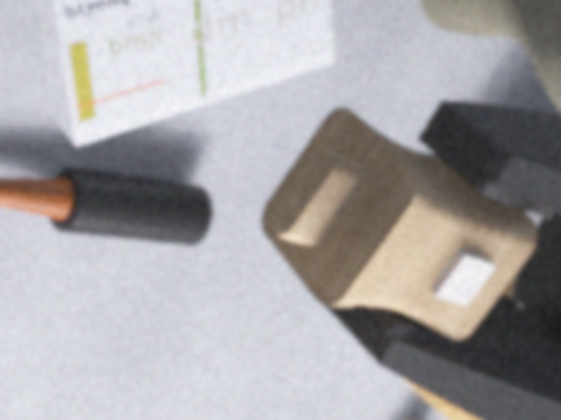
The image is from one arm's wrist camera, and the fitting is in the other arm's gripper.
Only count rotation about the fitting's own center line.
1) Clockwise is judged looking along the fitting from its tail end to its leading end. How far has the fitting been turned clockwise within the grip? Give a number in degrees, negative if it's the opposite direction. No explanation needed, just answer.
-4
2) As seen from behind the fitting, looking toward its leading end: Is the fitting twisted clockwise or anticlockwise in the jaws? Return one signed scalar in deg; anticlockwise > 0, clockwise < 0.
4
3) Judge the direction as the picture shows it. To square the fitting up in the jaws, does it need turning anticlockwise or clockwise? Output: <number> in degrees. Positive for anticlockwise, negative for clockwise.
4
